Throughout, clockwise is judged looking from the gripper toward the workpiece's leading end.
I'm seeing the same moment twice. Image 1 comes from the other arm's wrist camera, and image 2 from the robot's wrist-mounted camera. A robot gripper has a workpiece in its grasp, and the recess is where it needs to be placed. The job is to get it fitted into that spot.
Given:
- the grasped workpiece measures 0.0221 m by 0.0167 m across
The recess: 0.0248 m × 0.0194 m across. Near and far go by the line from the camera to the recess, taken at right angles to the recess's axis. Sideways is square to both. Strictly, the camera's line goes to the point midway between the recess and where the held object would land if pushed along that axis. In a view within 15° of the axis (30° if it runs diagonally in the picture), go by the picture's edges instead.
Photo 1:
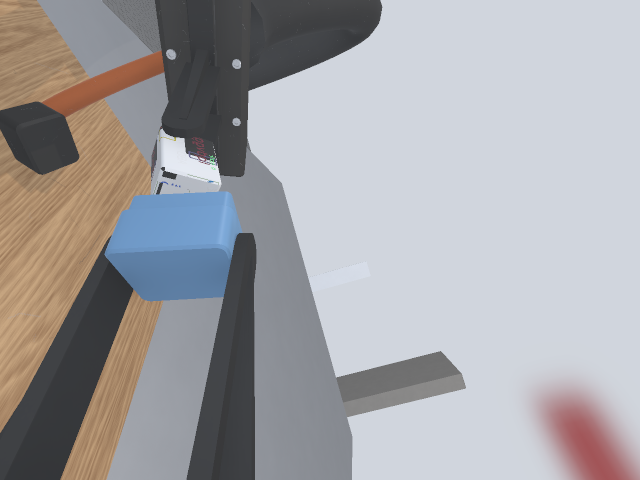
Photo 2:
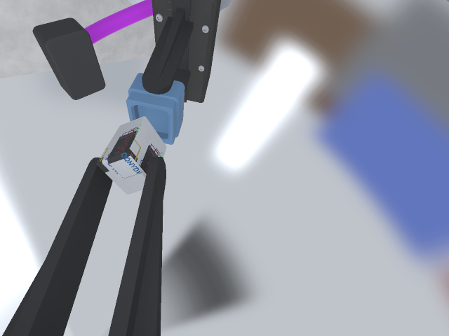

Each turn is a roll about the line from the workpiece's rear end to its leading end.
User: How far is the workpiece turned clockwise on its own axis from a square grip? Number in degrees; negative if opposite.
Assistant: -21

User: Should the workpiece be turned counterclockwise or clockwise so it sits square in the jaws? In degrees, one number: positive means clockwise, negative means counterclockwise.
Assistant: 21
